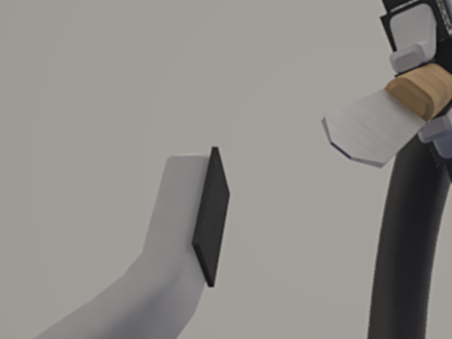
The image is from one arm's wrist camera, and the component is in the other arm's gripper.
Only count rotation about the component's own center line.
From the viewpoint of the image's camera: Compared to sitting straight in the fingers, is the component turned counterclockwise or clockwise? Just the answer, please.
counterclockwise

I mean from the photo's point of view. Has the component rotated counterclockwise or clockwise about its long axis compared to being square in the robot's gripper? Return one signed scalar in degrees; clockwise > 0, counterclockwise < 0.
-32

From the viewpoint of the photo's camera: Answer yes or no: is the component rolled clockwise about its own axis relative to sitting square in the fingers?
no

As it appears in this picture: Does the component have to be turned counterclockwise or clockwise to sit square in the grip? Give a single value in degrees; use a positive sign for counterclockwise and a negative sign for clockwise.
-32
